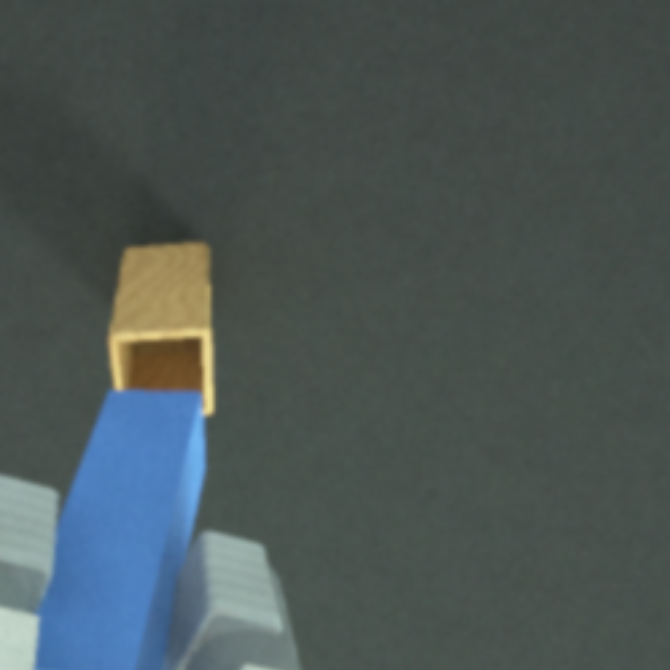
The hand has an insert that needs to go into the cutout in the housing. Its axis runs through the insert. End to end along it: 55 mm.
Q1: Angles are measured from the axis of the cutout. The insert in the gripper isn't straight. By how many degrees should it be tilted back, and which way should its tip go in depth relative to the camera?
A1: 3.7°, tip away from the camera

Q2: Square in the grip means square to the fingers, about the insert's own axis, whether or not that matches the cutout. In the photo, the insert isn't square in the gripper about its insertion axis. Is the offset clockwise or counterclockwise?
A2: Counterclockwise

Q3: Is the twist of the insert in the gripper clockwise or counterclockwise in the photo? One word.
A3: counterclockwise

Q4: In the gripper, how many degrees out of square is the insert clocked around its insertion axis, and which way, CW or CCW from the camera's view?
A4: 25.6° CCW

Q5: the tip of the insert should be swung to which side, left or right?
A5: left

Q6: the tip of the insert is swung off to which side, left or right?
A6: right
